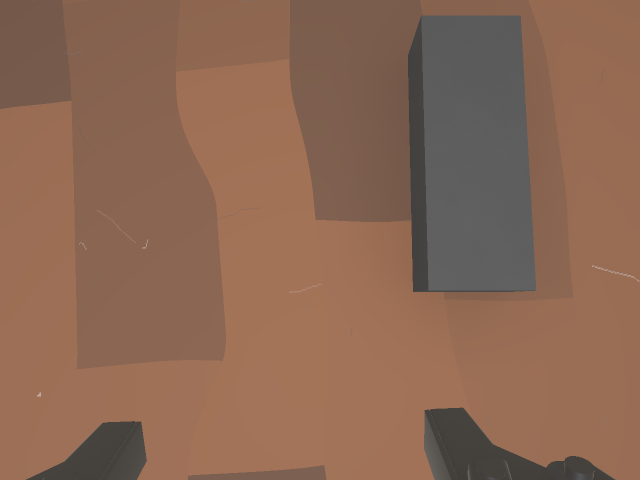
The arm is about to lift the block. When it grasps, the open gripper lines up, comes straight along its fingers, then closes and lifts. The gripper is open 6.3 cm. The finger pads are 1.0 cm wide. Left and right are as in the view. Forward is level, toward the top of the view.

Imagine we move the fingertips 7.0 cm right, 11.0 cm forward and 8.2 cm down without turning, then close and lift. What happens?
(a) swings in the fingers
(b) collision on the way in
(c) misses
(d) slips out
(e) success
e
